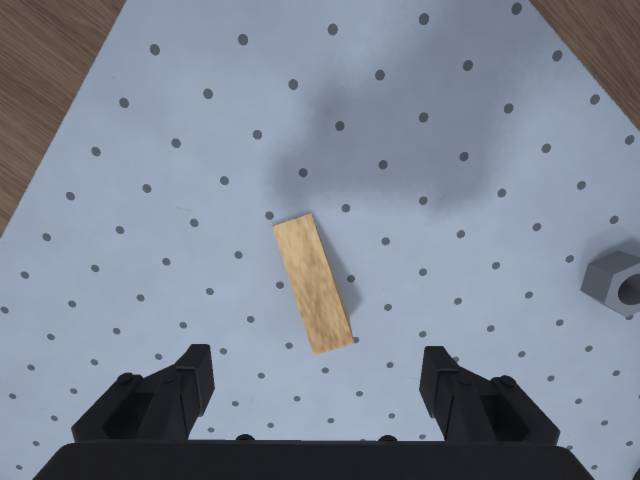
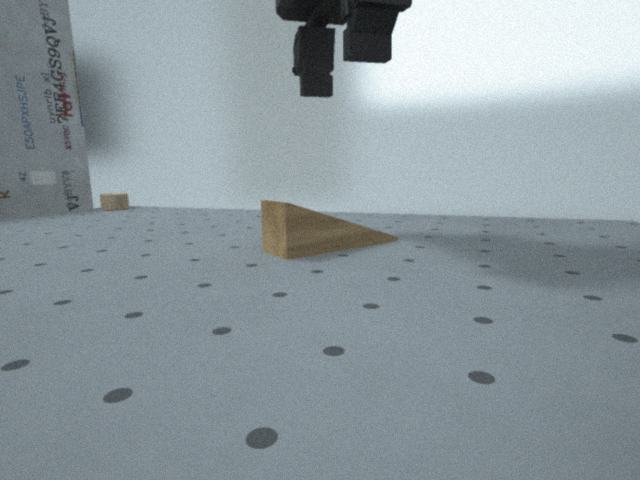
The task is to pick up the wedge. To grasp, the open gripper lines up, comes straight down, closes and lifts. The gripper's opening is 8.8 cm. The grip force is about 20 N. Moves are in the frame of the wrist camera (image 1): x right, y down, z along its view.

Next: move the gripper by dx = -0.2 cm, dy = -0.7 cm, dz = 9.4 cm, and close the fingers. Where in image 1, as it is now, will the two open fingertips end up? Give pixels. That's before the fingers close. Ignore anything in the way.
(256, 303) and (374, 304)

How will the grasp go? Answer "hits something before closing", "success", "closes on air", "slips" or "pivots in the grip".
success
